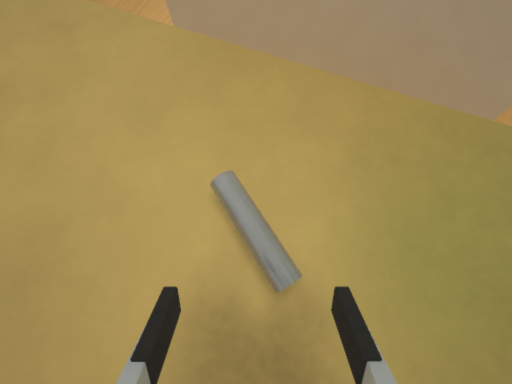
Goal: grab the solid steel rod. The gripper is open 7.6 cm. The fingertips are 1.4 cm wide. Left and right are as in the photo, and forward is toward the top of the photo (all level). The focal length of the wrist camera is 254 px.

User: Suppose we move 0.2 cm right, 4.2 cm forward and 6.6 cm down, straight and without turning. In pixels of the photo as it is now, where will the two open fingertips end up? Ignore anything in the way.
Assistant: [210, 241] and [305, 241]

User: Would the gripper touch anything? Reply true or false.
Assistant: true

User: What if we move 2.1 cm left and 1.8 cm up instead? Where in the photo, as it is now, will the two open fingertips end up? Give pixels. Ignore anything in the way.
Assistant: [119, 299] and [296, 299]

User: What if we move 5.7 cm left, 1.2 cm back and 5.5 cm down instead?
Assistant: [116, 317] and [228, 317]

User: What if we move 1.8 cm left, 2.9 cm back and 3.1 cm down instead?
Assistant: [157, 354] and [291, 354]

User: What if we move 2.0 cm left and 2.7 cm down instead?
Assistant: [158, 298] and [286, 298]
